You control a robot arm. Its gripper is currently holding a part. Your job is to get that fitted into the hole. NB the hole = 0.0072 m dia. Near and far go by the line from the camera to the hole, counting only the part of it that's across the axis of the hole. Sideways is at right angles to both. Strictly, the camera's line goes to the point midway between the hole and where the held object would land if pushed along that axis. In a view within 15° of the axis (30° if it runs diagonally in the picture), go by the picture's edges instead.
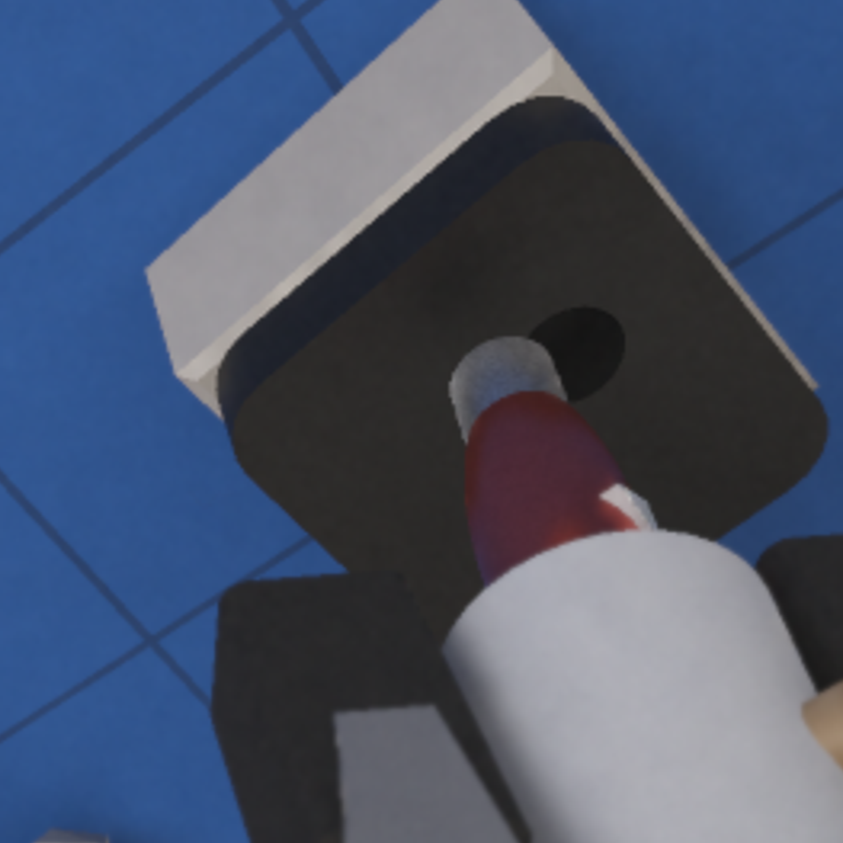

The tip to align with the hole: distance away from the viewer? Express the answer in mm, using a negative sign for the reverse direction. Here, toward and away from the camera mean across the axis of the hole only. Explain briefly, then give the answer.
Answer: Tip at (500, 378), hole at (570, 356)
Gap along the axis ≈ 6.6 mm
Pushed straight in, it lands at (474, 331)
Its miss has a component of 71.8 px toward the viewer
Scale that way ≈ 12.48 px/mm
Offset = 71.8 / 12.48 = 5.8 mm
So: 5.8
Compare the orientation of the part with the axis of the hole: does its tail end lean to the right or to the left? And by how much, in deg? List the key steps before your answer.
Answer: Tip at (500, 378)
30 mm back along its center line: (608, 682)
If it were straight, that would be at (651, 655)
The difference has a component of 51.3 px to the left
At about 20.31 px/mm, that's 51.3 / 20.31 = 2.5 mm
Its tail end leans asin(2.5 / 30) = 5° that way, so its tip points to the right
So: 5° left
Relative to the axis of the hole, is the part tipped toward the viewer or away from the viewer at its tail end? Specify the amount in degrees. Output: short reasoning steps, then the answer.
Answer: Tip at (500, 378)
30 mm back along its center line: (608, 682)
If it were straight, that would be at (651, 655)
The difference has a component of 5.5 px away from the viewer
At about 14.02 px/mm, that's 5.5 / 14.02 = 0.4 mm
Its tail end leans asin(0.4 / 30) = 1° that way, so its tip points toward the viewer
So: 1° away
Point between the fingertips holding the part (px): (567, 629)
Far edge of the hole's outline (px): (592, 394)
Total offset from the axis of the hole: 7.2 mm
